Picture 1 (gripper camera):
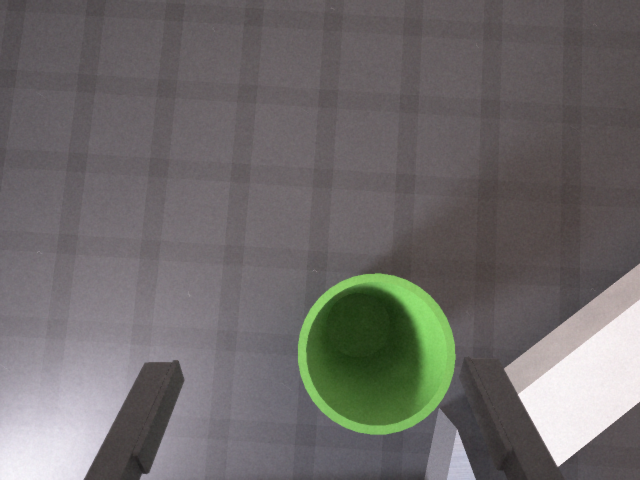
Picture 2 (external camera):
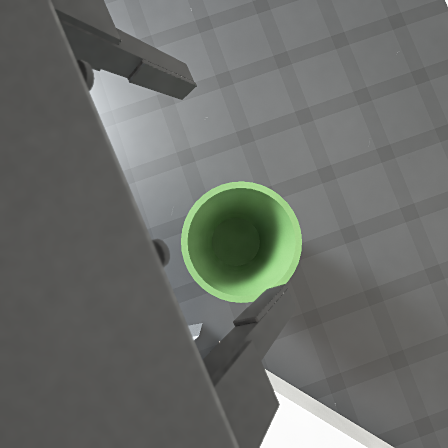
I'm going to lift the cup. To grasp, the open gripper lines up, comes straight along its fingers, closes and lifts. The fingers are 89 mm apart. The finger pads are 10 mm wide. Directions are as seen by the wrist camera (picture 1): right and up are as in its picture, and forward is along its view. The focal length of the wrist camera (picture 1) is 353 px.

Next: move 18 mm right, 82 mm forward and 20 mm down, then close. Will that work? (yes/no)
yes
